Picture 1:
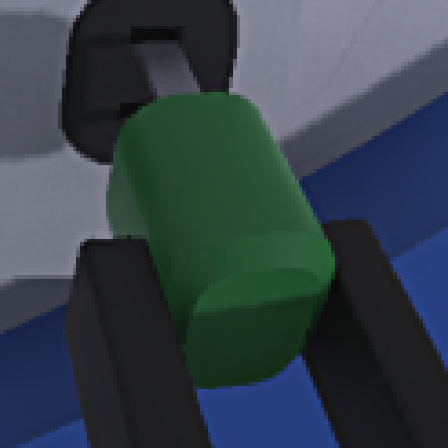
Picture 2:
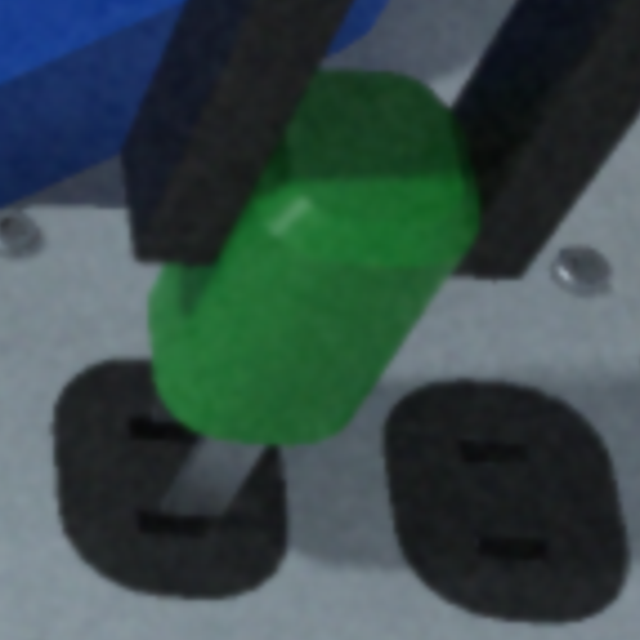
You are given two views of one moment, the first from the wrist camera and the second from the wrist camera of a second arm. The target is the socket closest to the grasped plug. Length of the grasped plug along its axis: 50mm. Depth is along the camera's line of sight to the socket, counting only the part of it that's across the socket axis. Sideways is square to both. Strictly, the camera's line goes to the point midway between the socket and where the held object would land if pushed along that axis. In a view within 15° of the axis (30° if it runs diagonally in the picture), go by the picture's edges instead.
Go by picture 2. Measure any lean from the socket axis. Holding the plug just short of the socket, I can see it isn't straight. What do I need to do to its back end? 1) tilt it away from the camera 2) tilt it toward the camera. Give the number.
2
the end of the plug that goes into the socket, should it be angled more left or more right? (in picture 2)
left
